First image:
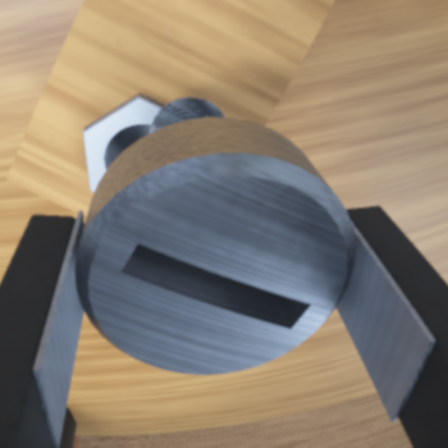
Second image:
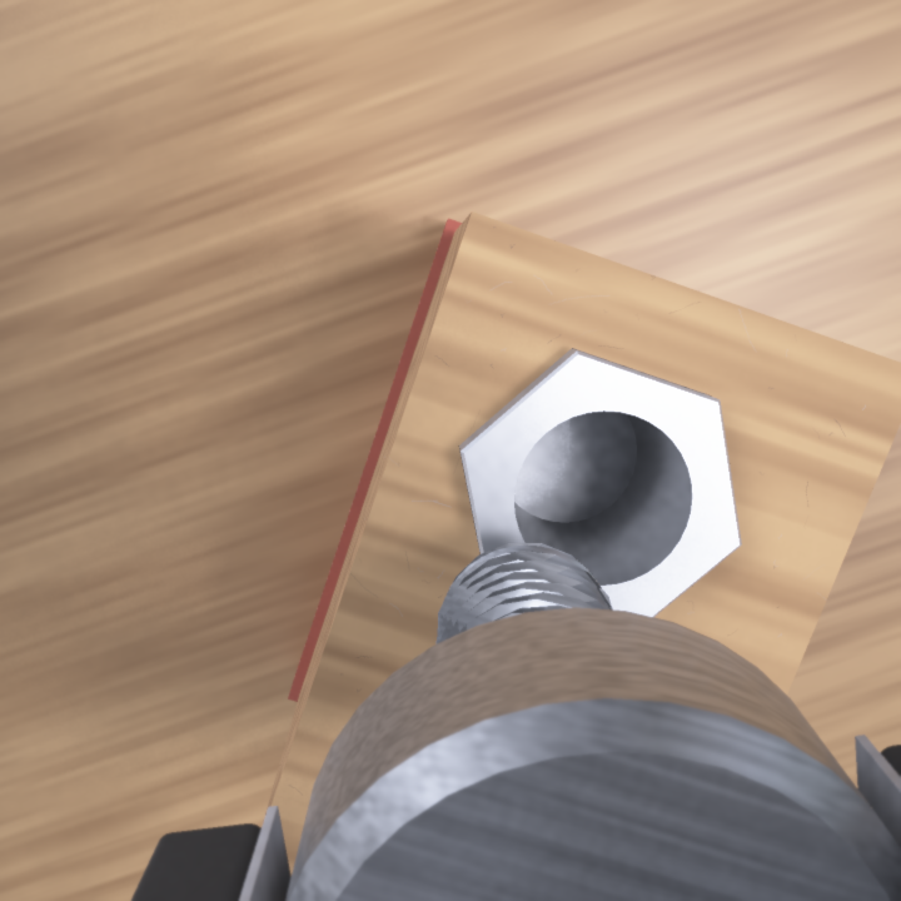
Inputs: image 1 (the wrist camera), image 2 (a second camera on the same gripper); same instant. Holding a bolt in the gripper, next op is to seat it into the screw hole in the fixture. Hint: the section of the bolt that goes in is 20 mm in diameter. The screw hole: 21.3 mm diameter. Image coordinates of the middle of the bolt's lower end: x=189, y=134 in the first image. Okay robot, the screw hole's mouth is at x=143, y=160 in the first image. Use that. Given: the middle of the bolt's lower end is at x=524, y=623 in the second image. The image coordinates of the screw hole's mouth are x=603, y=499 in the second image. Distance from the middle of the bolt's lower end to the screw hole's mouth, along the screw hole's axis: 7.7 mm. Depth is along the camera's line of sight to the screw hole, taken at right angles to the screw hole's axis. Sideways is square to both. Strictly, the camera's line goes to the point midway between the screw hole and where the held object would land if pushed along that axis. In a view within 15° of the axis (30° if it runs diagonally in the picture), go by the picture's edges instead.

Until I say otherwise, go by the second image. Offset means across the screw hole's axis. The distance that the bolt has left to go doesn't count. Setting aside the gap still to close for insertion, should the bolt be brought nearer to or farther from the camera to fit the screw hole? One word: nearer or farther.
nearer
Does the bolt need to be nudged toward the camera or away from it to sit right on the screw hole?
Toward it
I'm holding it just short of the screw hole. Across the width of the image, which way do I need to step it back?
To the right.
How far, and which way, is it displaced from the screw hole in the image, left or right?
14.6 mm left
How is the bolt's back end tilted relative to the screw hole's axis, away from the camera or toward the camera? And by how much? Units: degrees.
Away, 1°
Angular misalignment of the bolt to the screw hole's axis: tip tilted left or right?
Right
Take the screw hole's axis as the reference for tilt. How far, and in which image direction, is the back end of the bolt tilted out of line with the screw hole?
2° to the left
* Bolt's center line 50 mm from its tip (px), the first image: x=213, y=252
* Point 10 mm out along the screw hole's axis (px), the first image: x=141, y=178
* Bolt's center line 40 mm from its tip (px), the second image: x=566, y=829
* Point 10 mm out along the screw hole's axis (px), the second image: x=620, y=520
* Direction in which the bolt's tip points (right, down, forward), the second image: [0.00, -0.20, 0.98]
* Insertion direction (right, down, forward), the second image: [-0.02, -0.17, 0.99]
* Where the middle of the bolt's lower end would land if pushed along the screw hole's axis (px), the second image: x=517, y=601
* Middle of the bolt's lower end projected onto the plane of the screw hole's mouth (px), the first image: x=187, y=122
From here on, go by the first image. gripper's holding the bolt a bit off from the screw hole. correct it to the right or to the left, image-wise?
to the left
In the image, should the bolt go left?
Yes
